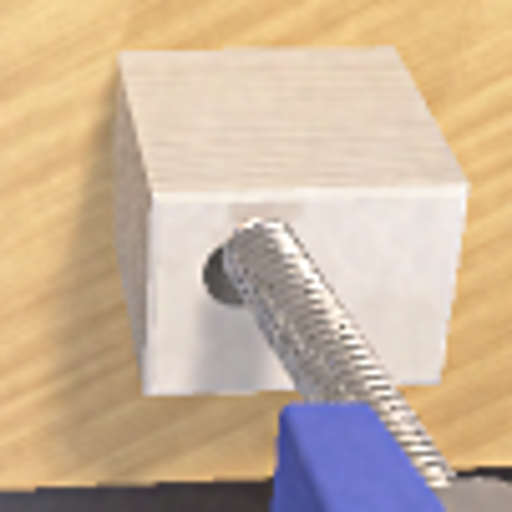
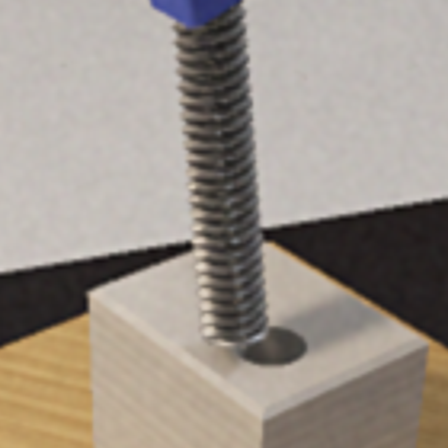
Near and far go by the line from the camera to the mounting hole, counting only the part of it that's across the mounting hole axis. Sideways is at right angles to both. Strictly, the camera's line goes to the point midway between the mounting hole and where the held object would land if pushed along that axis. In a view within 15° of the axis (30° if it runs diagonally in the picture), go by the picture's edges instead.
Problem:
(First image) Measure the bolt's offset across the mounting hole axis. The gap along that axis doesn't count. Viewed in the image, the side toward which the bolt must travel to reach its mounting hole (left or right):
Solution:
Left

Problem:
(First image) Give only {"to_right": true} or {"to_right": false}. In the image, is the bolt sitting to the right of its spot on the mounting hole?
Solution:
{"to_right": true}

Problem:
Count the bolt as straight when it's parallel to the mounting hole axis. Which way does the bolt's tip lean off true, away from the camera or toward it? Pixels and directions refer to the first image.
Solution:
Toward

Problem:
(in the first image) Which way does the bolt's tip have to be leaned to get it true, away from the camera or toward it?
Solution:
Away

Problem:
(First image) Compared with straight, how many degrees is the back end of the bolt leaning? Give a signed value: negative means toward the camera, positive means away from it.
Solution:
+4°

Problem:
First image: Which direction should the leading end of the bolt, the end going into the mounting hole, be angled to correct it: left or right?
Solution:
right

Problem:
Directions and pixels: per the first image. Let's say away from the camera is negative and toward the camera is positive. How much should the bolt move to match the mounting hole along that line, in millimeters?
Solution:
-4.6 mm
